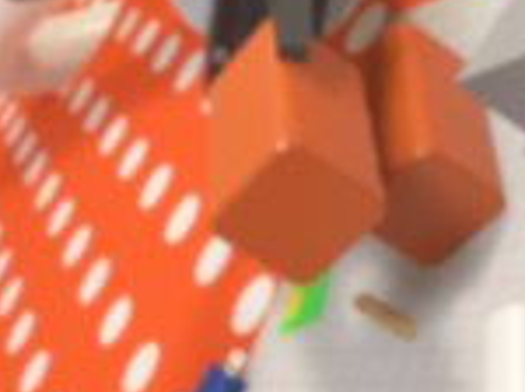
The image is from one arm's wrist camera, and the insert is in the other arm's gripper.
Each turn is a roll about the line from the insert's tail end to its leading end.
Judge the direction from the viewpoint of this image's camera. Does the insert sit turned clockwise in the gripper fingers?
Yes
